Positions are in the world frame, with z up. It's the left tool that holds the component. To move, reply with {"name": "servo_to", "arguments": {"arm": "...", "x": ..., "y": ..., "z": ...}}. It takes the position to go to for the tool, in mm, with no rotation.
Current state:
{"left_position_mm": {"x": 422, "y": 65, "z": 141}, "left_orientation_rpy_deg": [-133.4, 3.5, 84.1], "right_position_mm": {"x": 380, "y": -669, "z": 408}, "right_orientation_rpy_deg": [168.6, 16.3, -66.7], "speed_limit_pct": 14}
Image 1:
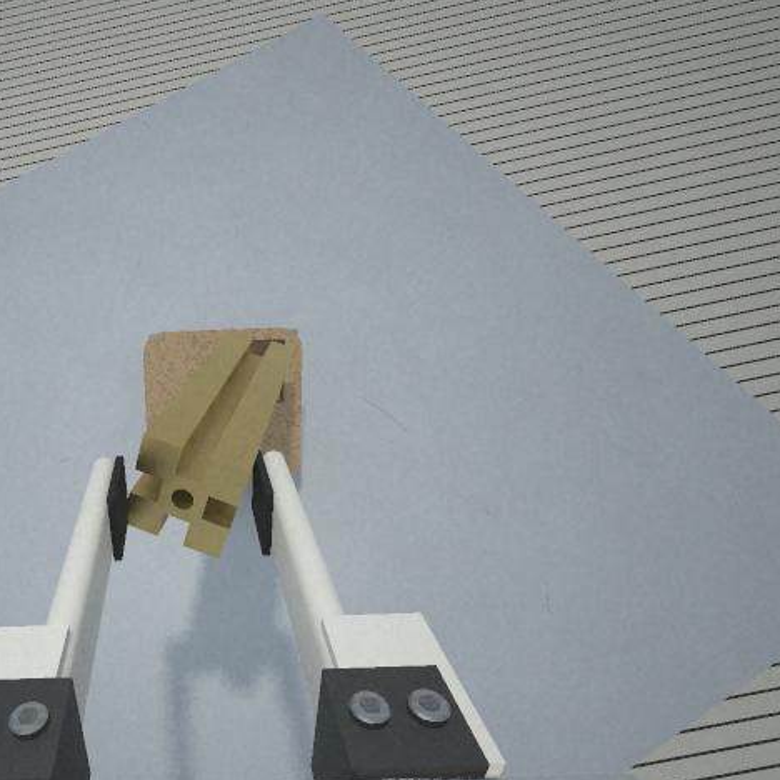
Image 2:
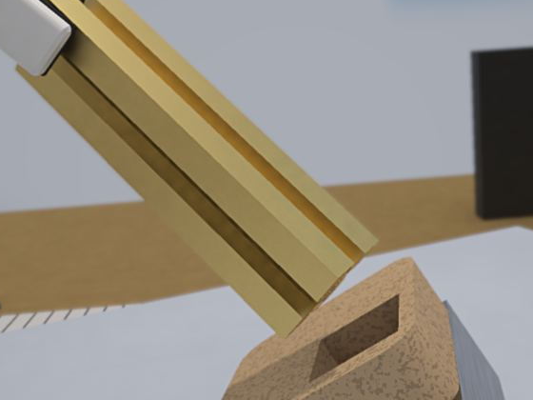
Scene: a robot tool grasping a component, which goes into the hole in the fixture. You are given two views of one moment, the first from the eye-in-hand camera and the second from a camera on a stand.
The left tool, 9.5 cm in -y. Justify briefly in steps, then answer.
Now at {"x": 422, "y": 65, "z": 141}
Move by {"x": 0, "y": -95, "z": 0}
x: 422 + 0 = 422
y: 65 - 95 = -30
z: 141 + 0 = 141
Final answer: {"name": "servo_to", "arguments": {"arm": "left", "x": 422, "y": -30, "z": 141}}
